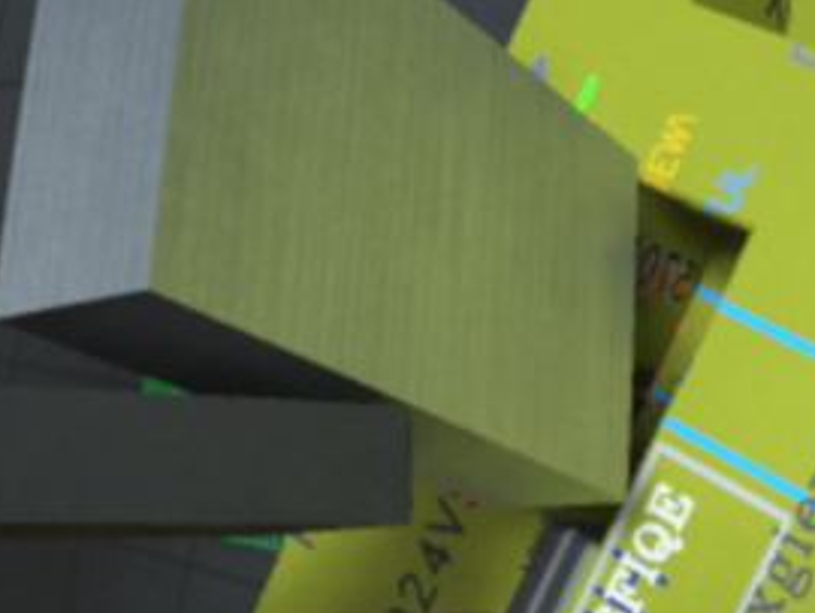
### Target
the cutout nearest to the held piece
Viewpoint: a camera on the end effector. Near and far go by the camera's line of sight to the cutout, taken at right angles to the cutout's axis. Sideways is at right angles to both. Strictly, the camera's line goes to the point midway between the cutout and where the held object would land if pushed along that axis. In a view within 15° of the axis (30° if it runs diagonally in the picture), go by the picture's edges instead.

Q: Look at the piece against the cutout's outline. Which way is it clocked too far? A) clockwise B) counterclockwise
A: B
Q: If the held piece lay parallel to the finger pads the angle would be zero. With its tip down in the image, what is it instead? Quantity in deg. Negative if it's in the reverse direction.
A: 10
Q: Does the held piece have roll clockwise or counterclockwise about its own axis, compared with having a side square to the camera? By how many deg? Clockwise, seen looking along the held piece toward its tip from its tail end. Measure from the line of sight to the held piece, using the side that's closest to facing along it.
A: Counterclockwise, 33°
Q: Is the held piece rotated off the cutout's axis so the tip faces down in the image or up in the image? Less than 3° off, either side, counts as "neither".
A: Down
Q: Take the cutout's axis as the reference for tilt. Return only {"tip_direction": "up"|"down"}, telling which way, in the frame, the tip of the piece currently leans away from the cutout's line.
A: {"tip_direction": "down"}
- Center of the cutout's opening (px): x=614, y=358
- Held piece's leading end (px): x=566, y=331
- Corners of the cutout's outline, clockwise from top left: x=629, y=175, x=748, y=230, x=597, y=546, x=488, y=479
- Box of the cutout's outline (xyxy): [488, 175, 748, 546]
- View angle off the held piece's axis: 34°
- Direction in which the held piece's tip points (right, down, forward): [0.58, 0.16, 0.80]
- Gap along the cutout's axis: 11.2 mm
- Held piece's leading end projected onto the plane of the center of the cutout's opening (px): x=618, y=349
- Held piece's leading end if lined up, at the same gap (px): x=562, y=341
